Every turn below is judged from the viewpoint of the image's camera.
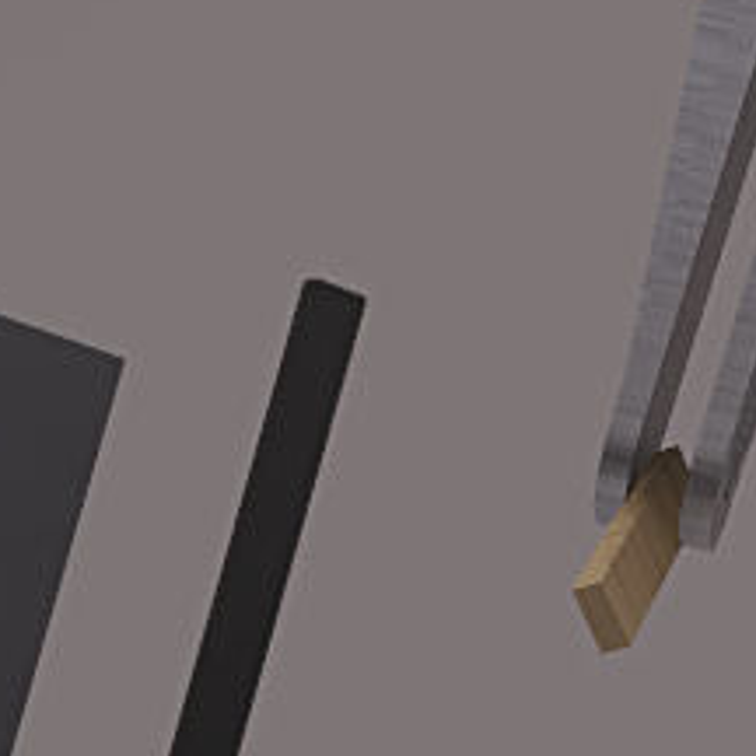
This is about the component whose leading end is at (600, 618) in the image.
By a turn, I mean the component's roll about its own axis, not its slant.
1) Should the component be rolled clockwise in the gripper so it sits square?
Yes

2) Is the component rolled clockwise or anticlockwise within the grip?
Anticlockwise

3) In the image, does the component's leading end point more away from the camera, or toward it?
Toward
